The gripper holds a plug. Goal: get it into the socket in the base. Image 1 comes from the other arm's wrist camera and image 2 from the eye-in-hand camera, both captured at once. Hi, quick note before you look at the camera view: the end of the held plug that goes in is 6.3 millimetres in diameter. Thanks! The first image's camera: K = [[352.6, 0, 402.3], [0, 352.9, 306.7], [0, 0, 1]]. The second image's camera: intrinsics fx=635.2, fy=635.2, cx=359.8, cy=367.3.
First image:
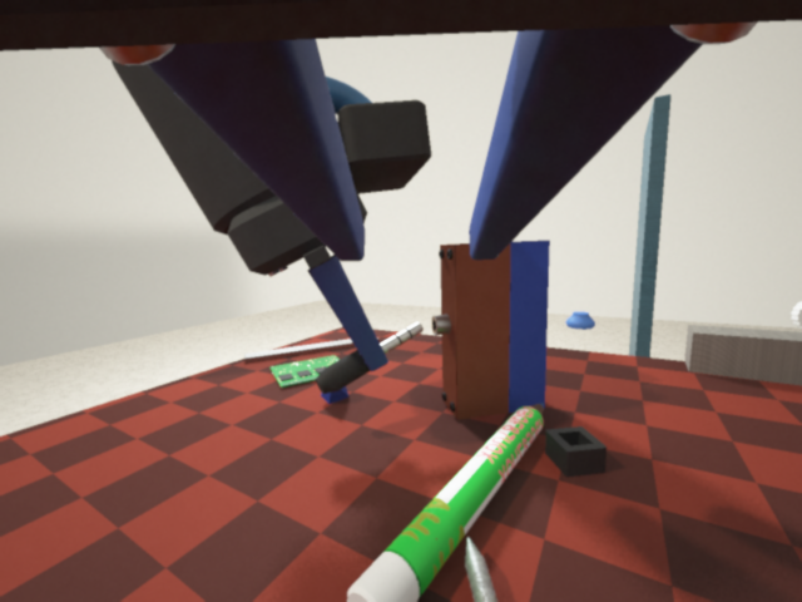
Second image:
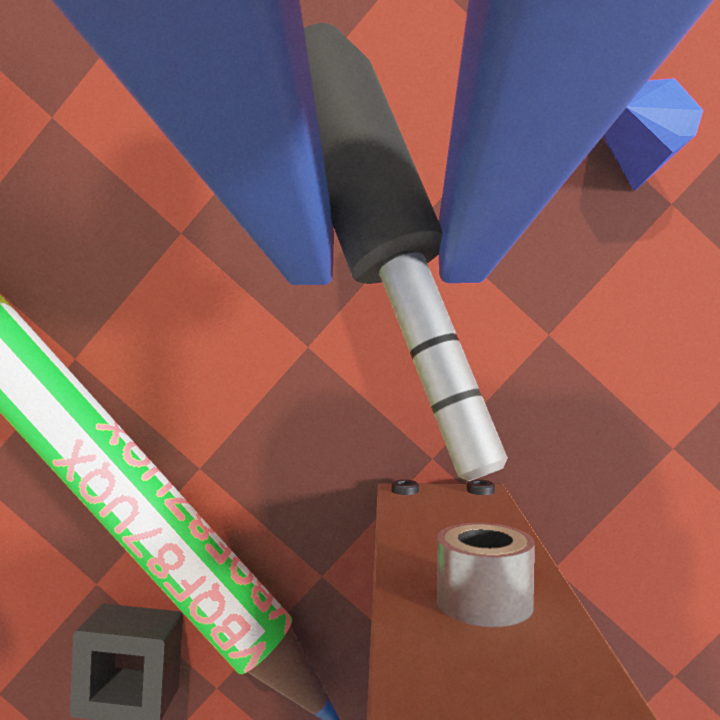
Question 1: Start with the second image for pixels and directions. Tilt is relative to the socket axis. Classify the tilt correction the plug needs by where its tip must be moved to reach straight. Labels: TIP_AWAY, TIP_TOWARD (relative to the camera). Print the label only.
TIP_AWAY

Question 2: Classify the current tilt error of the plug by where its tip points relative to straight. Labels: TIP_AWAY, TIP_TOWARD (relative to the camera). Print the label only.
TIP_TOWARD

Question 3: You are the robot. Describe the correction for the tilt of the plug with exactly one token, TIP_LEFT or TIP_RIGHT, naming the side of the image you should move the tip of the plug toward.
TIP_LEFT

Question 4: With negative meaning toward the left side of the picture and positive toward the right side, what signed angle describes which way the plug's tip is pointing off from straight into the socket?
+22°
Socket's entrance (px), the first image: (434, 325)
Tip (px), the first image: (420, 326)
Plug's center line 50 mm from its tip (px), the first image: (346, 370)
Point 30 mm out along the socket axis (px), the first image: (383, 329)
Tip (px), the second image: (485, 474)
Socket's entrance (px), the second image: (485, 538)
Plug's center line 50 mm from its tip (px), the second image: (349, 134)
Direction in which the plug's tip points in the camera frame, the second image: [0.33, 0.91, -0.24]
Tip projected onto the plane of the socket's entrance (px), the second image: (485, 538)
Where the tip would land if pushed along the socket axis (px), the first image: (434, 325)

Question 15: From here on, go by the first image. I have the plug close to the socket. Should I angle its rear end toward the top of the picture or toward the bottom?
Top

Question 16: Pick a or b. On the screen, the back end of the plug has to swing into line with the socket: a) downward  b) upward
b

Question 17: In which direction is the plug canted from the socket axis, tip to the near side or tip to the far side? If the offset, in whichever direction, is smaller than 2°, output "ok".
Far side

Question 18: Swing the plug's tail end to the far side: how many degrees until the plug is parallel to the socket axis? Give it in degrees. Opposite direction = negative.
+16
